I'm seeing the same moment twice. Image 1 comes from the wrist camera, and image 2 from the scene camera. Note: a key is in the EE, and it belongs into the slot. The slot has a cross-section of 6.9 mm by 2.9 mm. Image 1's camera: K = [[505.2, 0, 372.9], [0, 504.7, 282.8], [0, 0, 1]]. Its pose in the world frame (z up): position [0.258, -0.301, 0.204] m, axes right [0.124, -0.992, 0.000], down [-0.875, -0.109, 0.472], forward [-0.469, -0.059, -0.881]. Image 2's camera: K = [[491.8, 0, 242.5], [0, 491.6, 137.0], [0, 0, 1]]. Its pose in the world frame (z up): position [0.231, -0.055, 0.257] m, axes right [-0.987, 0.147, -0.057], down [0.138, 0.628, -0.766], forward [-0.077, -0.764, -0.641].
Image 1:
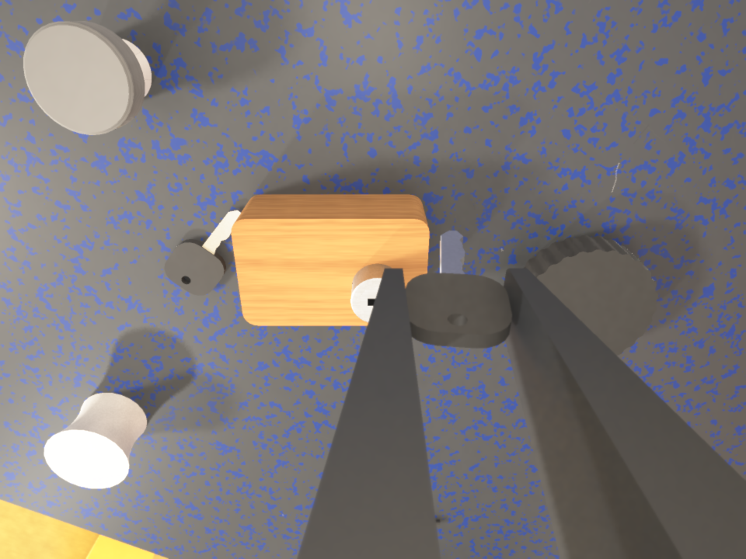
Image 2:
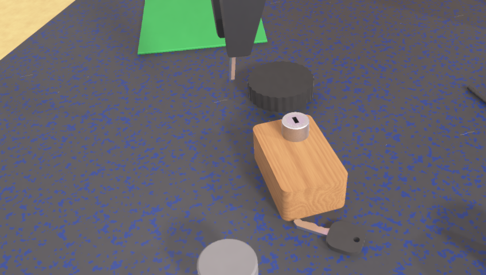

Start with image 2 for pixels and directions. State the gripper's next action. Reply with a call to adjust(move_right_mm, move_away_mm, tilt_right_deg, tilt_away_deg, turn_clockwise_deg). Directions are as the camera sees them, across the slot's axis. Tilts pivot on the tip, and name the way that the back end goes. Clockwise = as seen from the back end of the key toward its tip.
adjust(42.1, -8.5, -6, 5, 0)
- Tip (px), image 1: (452, 234)
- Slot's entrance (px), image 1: (377, 302)
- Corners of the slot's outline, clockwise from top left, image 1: (367, 298), (387, 298), (387, 305), (367, 305)
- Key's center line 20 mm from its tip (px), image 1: (454, 273)
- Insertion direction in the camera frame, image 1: [0.00, -0.47, 0.88]
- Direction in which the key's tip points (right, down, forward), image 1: [0.11, -0.54, 0.83]
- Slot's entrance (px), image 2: (295, 120)
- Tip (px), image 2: (231, 80)
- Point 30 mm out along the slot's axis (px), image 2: (296, 83)
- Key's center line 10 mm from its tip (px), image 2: (231, 67)
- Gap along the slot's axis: 29.0 mm
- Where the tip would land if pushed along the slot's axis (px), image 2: (234, 114)
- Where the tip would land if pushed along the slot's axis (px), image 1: (440, 199)
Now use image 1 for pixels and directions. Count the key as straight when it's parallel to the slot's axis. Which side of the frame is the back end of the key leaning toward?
Left
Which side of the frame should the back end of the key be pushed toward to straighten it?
Right
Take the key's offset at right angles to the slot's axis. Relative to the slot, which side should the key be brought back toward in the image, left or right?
Left
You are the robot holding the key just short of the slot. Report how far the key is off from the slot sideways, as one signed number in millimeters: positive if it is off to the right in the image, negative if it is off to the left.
+25.6 mm
